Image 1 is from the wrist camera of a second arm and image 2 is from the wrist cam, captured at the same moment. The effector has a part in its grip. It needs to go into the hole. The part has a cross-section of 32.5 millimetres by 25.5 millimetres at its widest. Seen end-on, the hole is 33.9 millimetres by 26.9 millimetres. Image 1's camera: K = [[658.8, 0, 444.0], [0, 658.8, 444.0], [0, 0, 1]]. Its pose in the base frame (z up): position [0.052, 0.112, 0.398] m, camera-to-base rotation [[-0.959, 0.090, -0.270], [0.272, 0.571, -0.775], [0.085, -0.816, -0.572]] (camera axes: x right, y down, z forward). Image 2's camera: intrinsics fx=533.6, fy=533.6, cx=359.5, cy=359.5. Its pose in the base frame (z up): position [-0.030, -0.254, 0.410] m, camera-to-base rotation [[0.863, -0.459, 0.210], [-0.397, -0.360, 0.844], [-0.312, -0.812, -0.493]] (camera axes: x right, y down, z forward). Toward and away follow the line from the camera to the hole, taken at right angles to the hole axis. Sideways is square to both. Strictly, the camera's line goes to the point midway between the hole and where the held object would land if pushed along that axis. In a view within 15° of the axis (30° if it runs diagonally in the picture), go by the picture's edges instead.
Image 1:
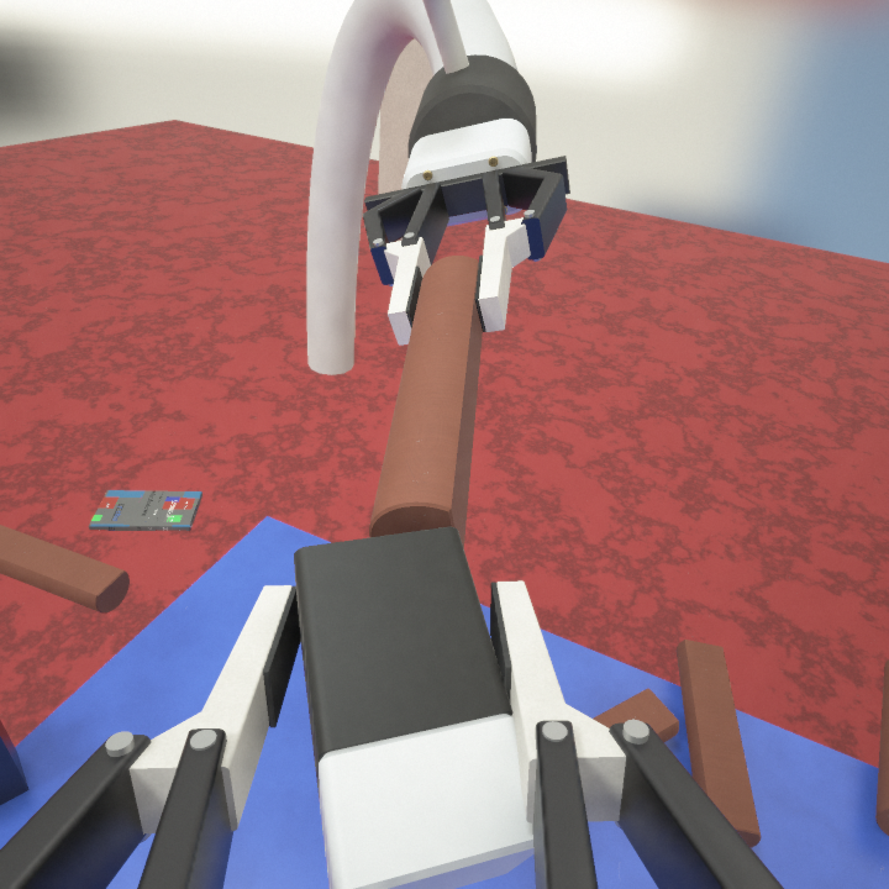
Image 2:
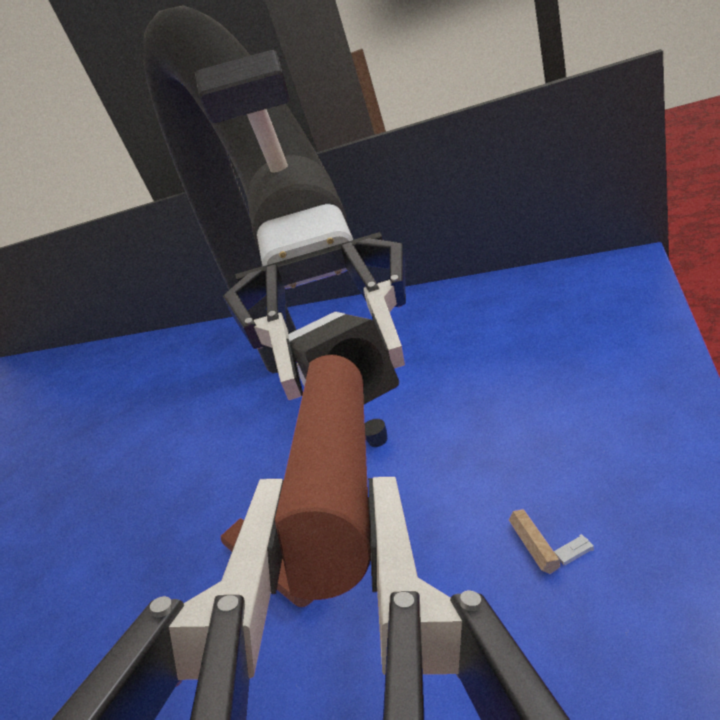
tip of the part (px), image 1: (424, 540)
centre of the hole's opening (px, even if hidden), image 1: (374, 576)
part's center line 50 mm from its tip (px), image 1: (441, 420)
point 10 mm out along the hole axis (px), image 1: (367, 545)
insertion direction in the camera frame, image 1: [0.24, 0.76, -0.60]
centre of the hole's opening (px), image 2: (354, 368)
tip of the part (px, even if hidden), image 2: (331, 384)
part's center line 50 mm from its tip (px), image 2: (327, 428)
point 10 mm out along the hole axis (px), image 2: (359, 371)
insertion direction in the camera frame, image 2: [-0.30, -0.14, 0.94]
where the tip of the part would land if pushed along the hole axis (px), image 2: (327, 381)
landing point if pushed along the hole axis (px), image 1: (431, 566)
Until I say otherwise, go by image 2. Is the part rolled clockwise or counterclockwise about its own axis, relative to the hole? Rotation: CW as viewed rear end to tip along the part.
clockwise
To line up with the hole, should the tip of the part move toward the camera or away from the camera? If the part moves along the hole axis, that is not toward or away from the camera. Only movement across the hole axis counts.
away
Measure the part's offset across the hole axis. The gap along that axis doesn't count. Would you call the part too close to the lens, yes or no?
Yes
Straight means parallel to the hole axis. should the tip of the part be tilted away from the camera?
no
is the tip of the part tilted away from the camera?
yes
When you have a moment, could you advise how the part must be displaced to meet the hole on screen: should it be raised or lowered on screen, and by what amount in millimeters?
Raised, 13 mm
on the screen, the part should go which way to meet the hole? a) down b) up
b
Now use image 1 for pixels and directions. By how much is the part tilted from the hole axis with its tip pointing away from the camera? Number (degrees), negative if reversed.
-8
